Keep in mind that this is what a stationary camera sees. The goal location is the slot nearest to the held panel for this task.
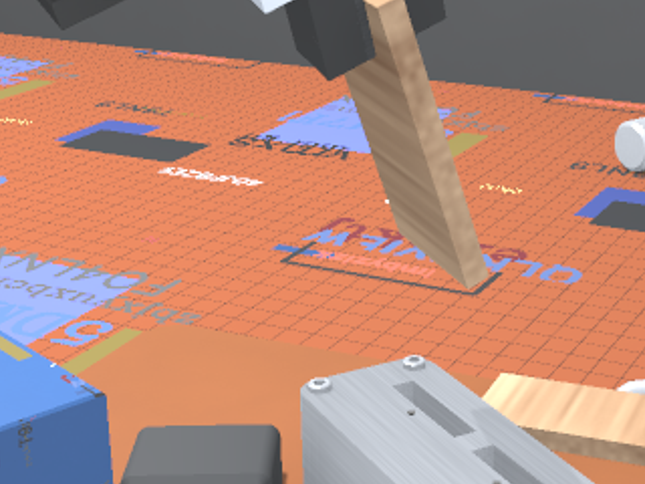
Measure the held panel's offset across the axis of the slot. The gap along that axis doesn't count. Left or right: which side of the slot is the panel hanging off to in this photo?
right
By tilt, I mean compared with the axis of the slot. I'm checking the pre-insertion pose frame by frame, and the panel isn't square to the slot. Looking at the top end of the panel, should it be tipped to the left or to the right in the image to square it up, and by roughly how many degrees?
To the right, about 15°
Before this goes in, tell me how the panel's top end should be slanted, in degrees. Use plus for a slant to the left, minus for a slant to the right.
-15°
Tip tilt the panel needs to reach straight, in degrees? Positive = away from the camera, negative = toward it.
-18°
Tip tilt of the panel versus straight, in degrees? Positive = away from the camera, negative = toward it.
+18°
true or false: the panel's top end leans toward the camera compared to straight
true
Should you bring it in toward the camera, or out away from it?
Out away from it
